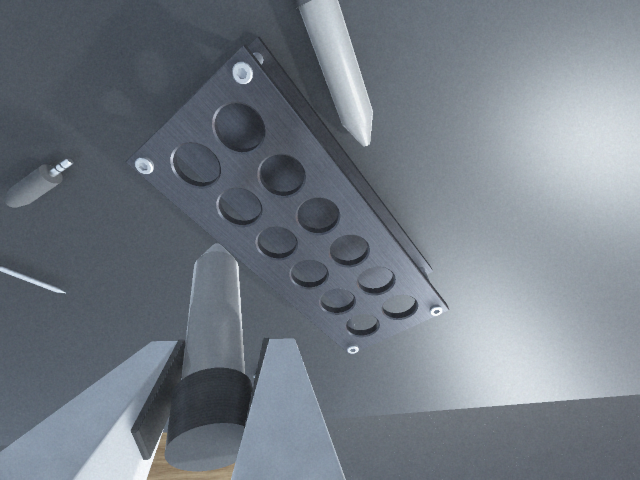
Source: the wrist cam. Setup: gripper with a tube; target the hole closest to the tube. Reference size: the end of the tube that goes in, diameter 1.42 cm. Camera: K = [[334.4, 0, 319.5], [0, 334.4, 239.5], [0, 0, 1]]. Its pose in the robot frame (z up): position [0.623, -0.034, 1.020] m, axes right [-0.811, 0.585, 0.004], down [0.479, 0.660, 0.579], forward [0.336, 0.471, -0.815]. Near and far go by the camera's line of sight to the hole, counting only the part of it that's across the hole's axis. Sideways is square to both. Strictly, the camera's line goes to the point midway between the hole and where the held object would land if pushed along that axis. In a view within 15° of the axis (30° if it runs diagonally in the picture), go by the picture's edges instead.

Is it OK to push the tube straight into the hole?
No. Tilt the tube's tail end 11° left and 8° to the far side, pivoting on its tip. Move the tube 2 mm right and 4 mm to the near side. Then guide it straight in.
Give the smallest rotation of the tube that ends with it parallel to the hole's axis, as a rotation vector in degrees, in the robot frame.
[6, 12, 0]
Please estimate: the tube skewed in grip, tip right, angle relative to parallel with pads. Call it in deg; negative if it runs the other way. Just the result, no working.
-13
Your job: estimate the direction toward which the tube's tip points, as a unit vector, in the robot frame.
[0.21, -0.11, -0.97]
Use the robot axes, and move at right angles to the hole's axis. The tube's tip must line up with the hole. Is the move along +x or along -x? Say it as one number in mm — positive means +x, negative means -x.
-5
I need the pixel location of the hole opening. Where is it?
x=239, y=208
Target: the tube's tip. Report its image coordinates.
x=217, y=247
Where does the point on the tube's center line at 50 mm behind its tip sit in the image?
x=214, y=361
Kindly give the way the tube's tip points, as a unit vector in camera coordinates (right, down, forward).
[-0.24, -0.54, 0.81]
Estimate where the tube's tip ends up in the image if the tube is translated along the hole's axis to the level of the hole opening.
x=230, y=213
